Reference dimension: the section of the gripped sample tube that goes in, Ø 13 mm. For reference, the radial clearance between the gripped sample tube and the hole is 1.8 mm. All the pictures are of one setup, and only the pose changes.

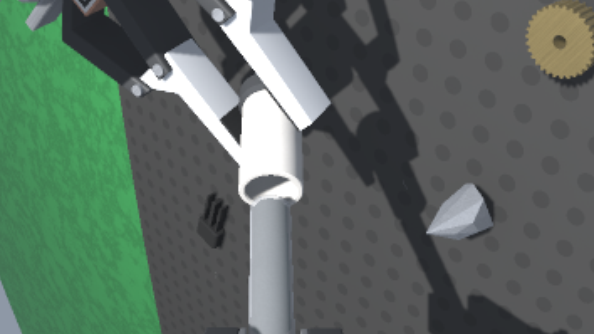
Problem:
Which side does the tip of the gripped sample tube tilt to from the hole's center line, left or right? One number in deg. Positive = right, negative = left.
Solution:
-1
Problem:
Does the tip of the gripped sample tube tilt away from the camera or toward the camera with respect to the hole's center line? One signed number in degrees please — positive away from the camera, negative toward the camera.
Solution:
2

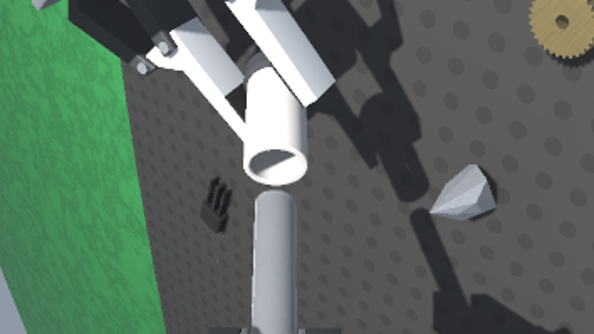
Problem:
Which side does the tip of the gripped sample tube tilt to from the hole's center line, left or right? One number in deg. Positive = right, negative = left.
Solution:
0
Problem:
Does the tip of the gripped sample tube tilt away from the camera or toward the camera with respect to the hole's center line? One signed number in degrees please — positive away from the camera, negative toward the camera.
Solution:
0

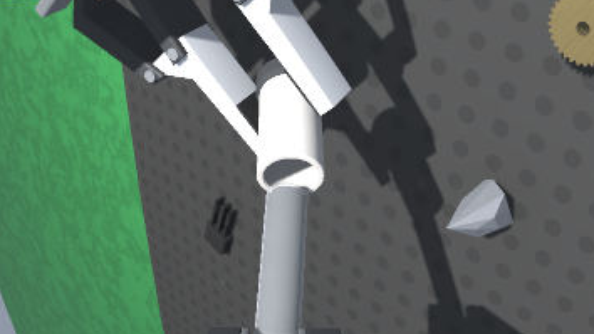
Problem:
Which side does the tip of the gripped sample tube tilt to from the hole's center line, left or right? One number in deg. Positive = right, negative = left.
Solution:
4
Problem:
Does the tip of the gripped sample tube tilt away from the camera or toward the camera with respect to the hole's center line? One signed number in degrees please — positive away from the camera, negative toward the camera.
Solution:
-8

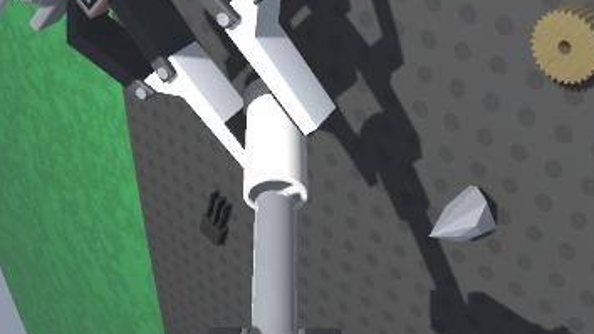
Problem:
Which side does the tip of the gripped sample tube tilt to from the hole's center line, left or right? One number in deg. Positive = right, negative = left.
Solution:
0
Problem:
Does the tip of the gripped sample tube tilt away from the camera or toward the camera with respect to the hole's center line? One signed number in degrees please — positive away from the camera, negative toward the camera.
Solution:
0

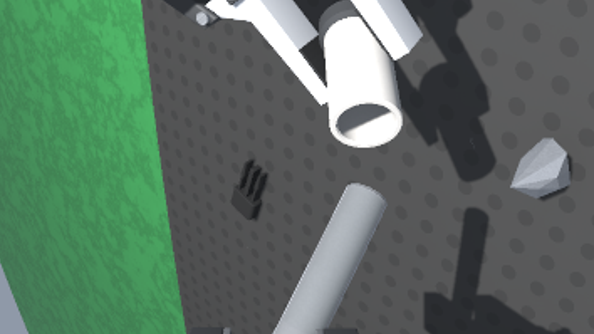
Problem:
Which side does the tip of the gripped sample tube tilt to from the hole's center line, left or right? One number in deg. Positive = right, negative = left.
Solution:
29
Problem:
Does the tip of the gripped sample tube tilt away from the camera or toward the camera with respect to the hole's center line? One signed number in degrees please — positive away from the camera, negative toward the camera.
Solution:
-14

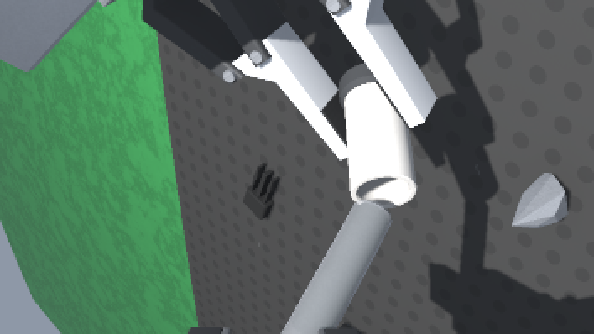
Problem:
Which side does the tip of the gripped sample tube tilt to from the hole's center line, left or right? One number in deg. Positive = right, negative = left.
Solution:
28

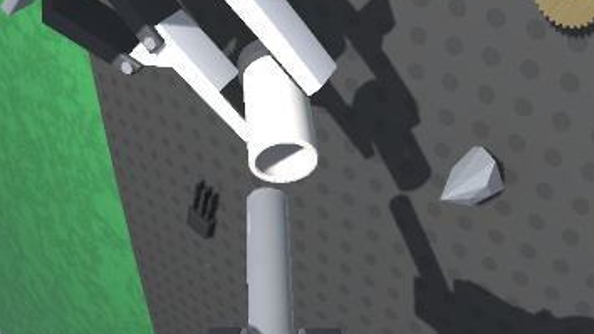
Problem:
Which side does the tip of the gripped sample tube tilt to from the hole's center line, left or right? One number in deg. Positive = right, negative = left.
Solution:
3
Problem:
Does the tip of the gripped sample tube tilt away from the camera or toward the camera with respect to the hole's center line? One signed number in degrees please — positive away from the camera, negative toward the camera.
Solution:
-2
